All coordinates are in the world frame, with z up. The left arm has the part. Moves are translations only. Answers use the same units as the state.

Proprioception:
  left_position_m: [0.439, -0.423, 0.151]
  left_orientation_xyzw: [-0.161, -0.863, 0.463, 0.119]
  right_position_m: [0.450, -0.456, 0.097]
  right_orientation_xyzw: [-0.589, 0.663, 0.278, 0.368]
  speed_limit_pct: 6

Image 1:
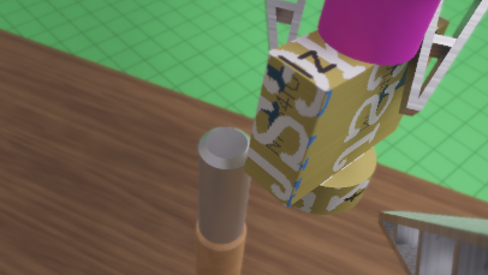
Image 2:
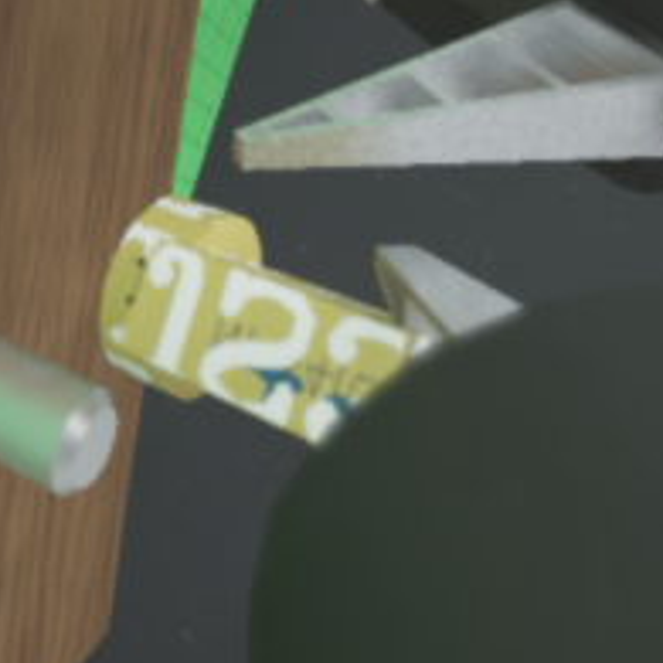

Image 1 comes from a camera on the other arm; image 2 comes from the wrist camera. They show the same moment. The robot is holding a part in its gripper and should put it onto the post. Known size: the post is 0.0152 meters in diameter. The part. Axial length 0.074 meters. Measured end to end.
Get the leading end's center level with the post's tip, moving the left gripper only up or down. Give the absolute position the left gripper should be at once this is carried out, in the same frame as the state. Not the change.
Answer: [0.439, -0.423, 0.148]
